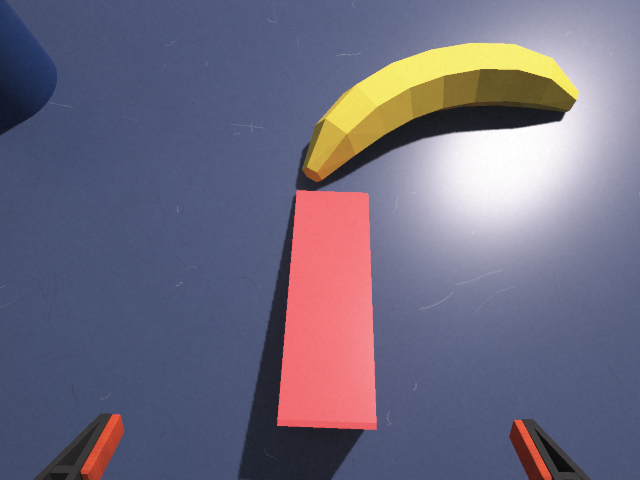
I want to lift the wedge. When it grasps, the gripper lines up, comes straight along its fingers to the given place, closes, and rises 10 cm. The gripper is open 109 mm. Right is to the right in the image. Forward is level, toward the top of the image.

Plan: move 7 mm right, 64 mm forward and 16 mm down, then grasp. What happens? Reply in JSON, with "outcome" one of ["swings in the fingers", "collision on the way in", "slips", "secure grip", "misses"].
{"outcome": "misses"}
